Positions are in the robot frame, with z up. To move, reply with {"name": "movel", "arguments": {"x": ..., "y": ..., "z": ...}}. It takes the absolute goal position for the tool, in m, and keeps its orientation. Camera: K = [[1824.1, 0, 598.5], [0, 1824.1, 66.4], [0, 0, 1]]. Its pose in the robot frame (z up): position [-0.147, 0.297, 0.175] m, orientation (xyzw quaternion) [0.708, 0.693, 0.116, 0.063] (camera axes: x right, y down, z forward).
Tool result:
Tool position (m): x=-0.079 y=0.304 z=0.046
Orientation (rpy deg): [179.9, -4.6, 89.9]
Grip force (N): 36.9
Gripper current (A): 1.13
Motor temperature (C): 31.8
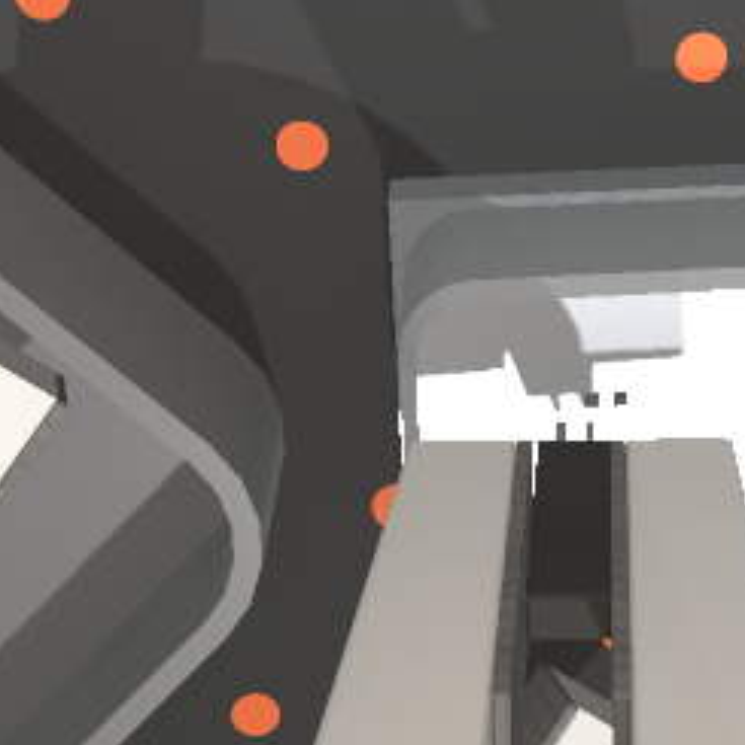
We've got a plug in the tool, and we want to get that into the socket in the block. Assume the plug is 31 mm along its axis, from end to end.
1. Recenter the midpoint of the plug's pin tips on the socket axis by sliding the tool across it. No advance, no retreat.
{"name": "movel", "arguments": {"x": -0.080, "y": 0.307, "z": 0.046}}

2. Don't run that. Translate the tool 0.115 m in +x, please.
{"name": "movel", "arguments": {"x": 0.036, "y": 0.304, "z": 0.046}}
